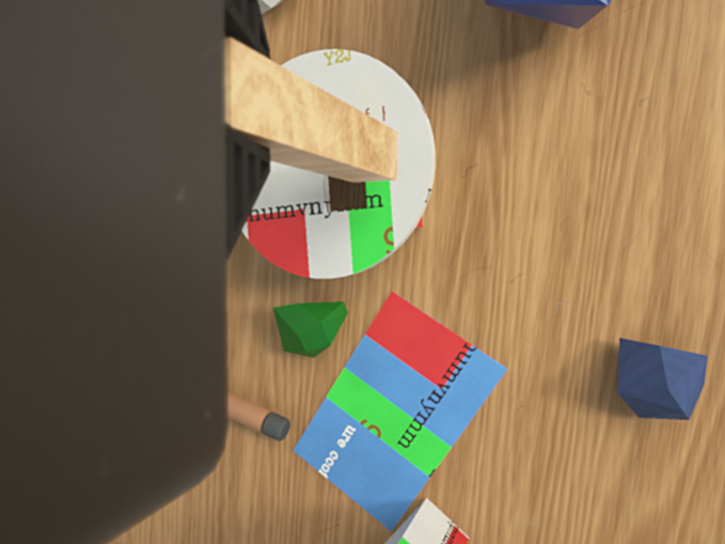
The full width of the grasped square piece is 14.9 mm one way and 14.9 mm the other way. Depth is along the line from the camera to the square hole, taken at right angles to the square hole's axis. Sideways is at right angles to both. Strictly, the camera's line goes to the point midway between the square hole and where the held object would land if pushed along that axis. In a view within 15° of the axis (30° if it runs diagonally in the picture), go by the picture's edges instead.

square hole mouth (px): (344, 187)
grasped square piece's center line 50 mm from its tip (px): (304, 129)
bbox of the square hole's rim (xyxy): [322, 162, 366, 212]
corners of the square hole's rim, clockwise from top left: (322, 168), (363, 162), (366, 207), (325, 212)
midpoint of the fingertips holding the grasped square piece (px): (259, 112)
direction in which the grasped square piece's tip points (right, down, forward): [0.42, -0.08, 0.90]
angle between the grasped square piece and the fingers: 4 deg
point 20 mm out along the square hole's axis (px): (321, 182)
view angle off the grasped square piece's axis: 22 deg
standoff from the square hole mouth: 18 mm
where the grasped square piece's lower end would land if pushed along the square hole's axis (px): (392, 164)
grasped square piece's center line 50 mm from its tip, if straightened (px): (308, 129)
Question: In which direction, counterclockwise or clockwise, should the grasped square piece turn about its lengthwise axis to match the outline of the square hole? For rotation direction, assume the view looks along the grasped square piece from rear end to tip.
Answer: counterclockwise
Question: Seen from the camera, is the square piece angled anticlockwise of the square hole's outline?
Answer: No
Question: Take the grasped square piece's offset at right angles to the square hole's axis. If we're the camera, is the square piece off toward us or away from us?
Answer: toward us
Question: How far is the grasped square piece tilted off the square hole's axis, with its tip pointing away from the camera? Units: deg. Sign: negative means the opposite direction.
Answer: -1
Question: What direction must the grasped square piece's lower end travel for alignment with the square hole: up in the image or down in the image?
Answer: down
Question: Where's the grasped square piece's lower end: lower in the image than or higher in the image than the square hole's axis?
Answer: higher
